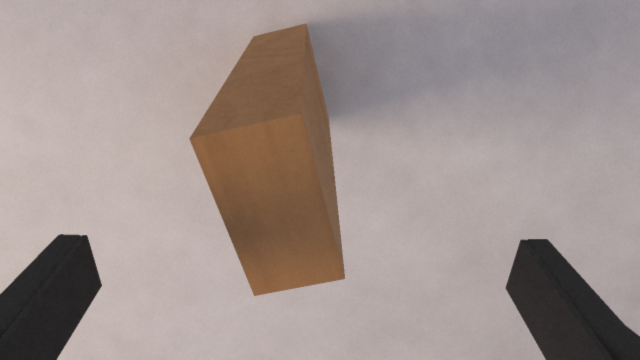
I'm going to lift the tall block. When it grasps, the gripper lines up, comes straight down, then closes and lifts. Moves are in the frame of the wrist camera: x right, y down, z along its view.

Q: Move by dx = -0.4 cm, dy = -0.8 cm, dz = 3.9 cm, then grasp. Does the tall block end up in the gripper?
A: Yes.

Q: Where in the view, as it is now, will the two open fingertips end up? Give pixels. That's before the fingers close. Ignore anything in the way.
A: [143, 217] and [452, 220]

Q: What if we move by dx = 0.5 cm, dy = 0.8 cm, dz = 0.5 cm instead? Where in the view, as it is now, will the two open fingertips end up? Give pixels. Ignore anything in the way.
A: [122, 285] and [519, 288]

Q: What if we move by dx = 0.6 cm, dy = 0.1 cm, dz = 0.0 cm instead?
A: [118, 265] and [534, 268]

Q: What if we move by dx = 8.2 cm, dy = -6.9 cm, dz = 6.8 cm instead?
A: [376, 65] and [633, 70]
